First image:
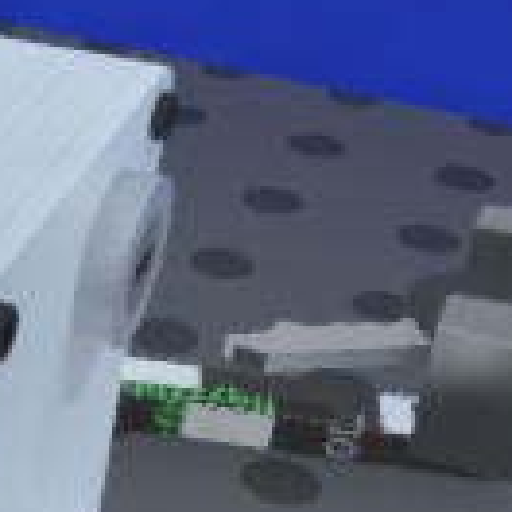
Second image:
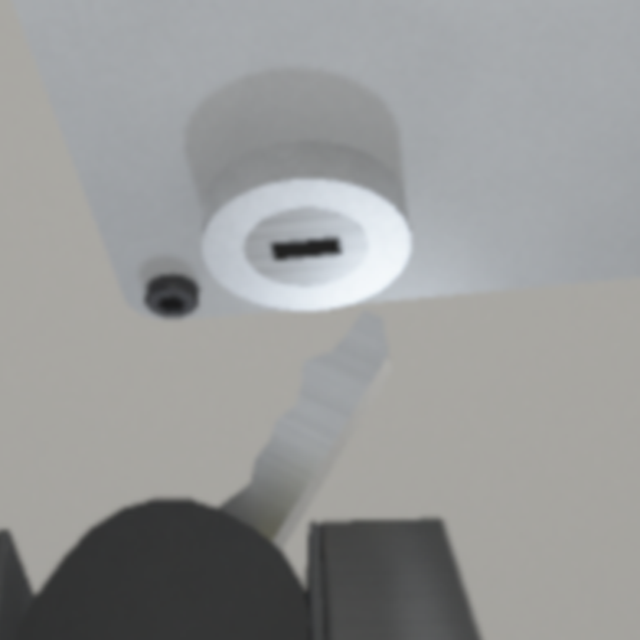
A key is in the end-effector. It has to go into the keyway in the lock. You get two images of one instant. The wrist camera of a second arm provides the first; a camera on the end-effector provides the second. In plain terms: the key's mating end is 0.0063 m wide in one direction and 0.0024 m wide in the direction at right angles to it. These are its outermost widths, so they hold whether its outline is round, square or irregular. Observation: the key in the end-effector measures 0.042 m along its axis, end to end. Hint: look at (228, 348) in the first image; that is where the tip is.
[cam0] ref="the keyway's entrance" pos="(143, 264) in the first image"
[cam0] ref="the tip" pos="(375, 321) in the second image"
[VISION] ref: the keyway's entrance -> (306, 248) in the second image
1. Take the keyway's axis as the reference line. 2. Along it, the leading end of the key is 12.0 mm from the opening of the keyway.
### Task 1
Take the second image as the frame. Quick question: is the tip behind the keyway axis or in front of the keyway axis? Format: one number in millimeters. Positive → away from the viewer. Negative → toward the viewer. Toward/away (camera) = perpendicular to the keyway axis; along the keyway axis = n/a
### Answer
-4.7

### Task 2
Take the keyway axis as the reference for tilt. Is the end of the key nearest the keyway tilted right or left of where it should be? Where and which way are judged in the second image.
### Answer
right

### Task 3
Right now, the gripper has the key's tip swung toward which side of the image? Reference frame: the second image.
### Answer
Right

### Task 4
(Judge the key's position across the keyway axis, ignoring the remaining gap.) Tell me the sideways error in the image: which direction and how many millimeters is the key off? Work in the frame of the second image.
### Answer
Right, 5.9 mm

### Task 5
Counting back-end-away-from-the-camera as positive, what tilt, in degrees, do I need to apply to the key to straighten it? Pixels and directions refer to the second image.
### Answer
-3 degrees

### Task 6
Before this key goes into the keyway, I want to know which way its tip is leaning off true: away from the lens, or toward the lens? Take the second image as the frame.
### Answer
Toward the lens
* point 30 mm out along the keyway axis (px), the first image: (421, 329)
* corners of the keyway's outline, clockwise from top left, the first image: (154, 240), (150, 262), (132, 289), (136, 266)
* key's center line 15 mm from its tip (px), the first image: (362, 340)
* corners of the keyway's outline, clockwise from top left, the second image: (269, 242), (339, 235), (342, 254), (273, 261)
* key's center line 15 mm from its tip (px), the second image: (283, 464)
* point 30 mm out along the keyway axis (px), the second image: (316, 553)
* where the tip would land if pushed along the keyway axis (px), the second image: (366, 214)
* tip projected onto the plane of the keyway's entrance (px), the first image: (121, 321)

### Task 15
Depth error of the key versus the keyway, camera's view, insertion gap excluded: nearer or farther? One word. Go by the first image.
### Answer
nearer

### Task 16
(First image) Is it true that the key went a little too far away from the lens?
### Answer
No
